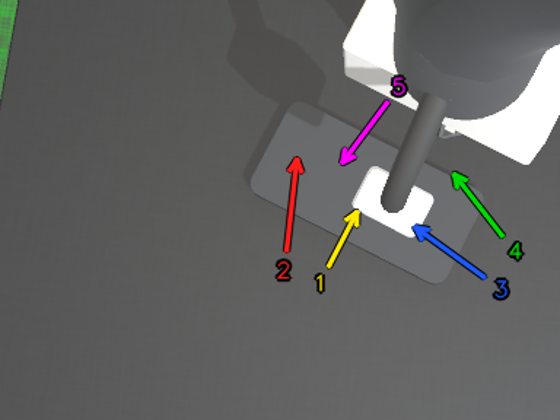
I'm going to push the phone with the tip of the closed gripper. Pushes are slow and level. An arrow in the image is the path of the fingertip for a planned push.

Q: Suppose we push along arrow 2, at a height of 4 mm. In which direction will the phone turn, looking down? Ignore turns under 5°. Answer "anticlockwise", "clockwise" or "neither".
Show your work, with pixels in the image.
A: The push goes from [286, 250] to [296, 159].
In the image, it goes mostly up.
The center of mass is at [366, 193].
The push's line passes left of the center of mass.
Pushing up, left of the center of mass, turns it clockwise.
Answer: clockwise
